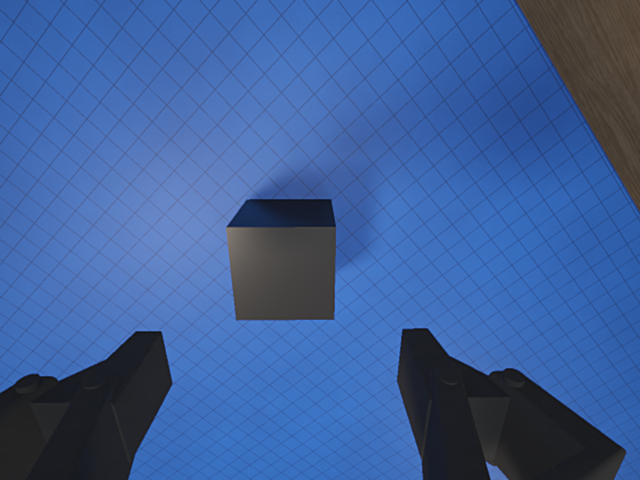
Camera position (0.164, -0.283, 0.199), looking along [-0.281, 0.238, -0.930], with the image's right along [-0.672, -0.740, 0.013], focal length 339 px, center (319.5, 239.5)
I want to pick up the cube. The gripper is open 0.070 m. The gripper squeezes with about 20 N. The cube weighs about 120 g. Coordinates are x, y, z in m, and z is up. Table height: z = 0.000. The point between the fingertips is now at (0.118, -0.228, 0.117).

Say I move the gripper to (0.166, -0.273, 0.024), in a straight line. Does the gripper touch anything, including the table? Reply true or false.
false
